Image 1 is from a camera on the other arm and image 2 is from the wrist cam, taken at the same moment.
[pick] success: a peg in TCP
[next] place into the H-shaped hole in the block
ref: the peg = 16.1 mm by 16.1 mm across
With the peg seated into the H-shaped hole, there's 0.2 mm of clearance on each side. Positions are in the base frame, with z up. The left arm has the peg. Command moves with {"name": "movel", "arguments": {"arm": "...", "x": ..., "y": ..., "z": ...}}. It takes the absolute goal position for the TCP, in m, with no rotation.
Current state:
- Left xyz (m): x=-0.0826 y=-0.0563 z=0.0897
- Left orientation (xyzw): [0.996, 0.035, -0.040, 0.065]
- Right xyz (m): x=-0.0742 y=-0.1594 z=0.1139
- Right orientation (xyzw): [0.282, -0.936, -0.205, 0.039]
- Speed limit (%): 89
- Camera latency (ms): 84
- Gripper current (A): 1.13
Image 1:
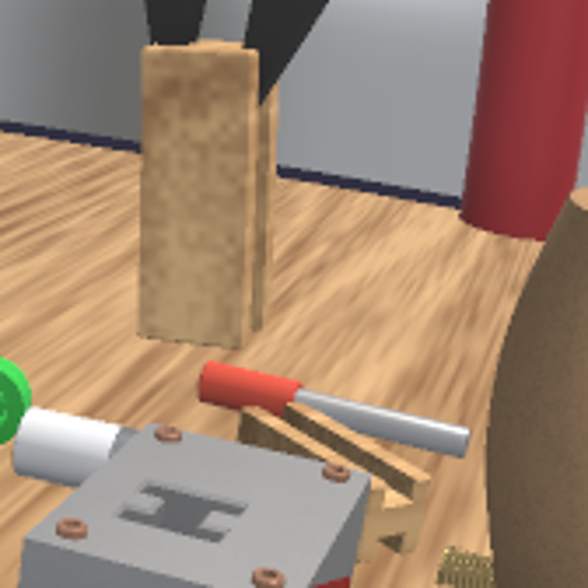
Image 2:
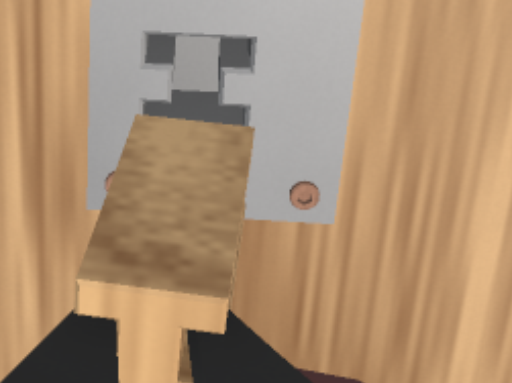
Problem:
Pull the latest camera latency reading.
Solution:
84 ms
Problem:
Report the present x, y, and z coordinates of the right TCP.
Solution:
x=-0.0742 y=-0.1594 z=0.1139
